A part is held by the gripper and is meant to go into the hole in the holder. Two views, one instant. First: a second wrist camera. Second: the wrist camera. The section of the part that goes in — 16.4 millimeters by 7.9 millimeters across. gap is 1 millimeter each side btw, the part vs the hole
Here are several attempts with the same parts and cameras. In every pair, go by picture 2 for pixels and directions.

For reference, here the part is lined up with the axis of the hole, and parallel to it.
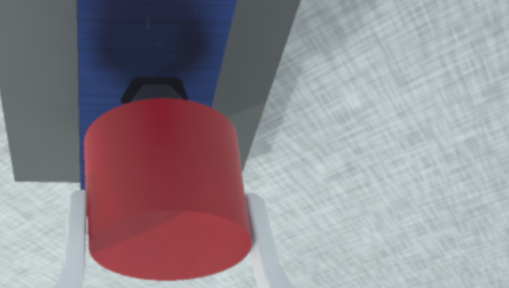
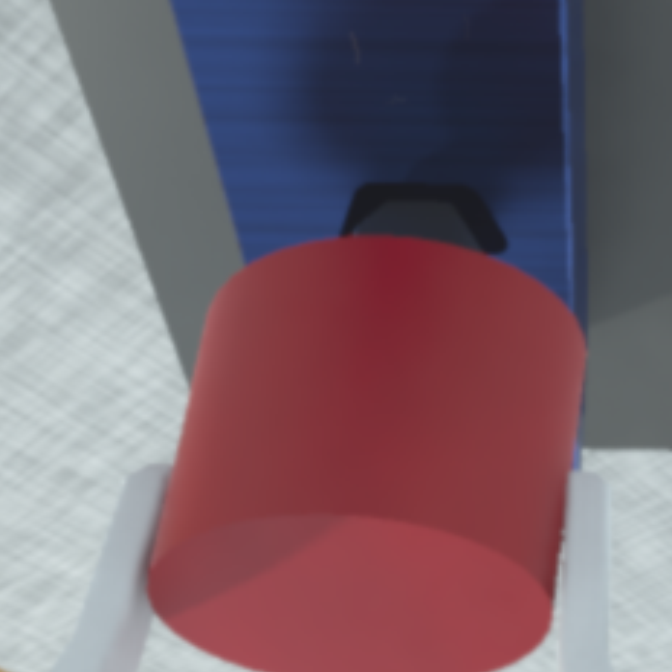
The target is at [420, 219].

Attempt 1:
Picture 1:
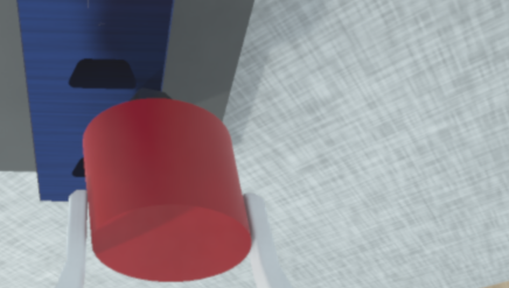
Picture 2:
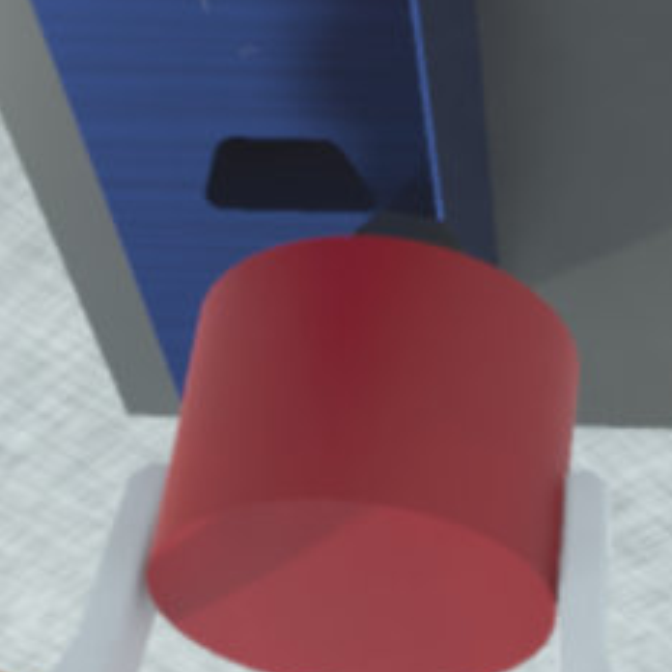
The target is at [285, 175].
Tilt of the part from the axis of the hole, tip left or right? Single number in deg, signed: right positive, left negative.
-1
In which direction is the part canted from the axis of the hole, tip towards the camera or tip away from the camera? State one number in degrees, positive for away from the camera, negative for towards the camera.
4
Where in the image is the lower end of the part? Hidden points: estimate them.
[411, 233]

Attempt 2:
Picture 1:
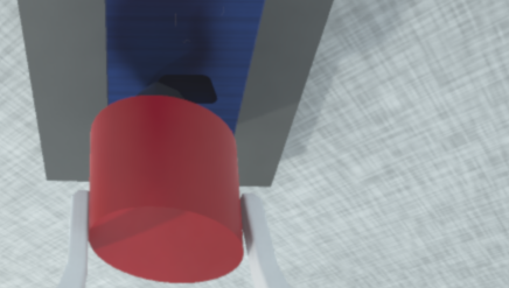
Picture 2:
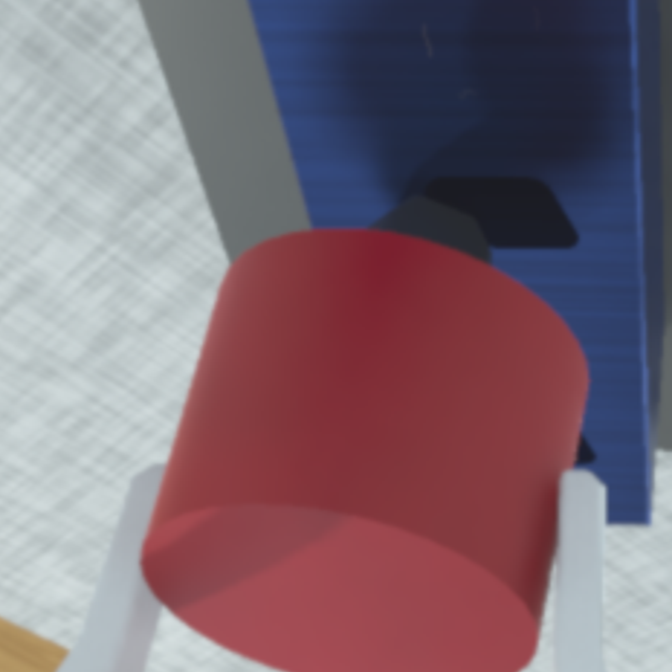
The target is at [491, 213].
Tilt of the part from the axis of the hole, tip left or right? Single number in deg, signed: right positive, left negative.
0
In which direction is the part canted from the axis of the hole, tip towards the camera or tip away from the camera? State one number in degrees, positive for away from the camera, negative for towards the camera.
0
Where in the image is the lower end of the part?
[438, 222]

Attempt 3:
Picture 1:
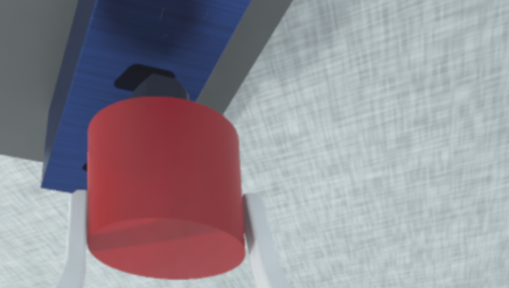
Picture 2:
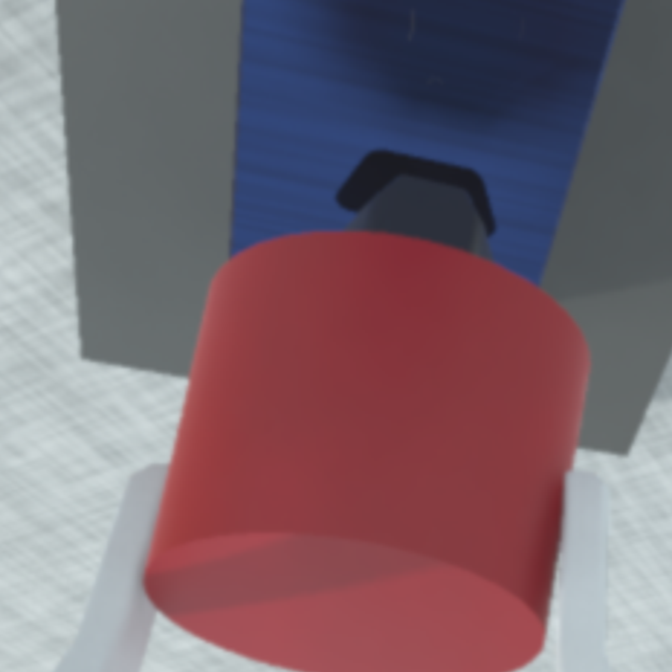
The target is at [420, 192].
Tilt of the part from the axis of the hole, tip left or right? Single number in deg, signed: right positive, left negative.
1
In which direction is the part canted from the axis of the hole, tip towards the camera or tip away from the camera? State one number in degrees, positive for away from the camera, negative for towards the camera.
-5
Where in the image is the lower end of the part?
[430, 198]
